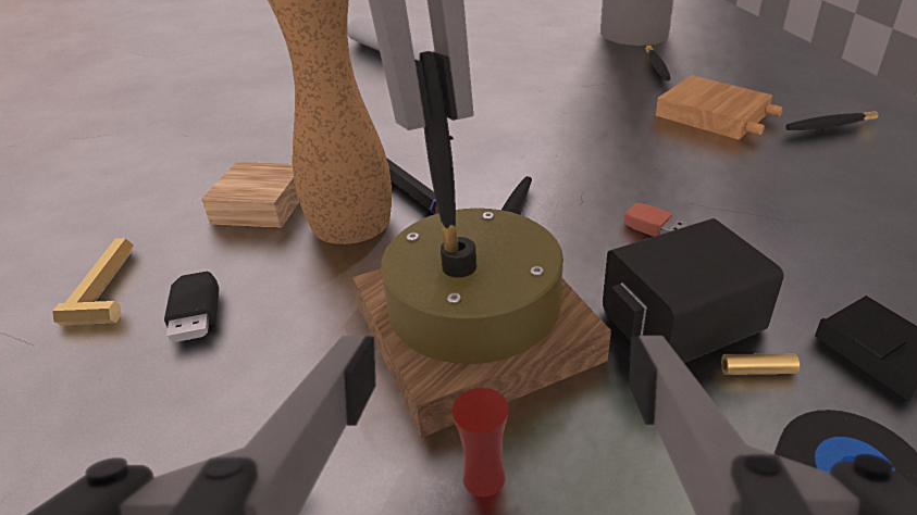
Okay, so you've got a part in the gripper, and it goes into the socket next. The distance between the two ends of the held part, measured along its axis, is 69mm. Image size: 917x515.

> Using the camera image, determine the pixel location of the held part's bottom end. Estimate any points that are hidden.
(451, 249)

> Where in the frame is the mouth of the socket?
(458, 246)

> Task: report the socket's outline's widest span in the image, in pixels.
16 px

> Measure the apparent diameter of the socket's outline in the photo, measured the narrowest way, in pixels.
9 px

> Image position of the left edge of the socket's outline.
(450, 246)

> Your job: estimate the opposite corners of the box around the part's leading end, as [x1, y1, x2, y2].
[445, 245, 458, 253]

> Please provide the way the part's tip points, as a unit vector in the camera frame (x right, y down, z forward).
[0.04, 0.83, 0.56]

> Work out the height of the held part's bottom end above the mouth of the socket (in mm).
0.3 mm

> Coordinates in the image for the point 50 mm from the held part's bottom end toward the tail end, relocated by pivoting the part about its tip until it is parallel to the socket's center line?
(441, 116)

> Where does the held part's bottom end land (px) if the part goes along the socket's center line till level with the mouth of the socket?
(452, 249)

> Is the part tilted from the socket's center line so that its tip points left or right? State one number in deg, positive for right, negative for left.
+2

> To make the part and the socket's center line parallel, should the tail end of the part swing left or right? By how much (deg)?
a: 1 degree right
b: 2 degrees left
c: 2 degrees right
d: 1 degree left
c

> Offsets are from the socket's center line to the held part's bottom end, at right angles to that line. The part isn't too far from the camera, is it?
No, it isn't.

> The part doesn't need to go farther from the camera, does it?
Yes, it does.

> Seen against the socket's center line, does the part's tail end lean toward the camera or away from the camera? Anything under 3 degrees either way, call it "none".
none

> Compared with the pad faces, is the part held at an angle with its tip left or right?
right

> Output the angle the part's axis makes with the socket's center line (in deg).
3 degrees
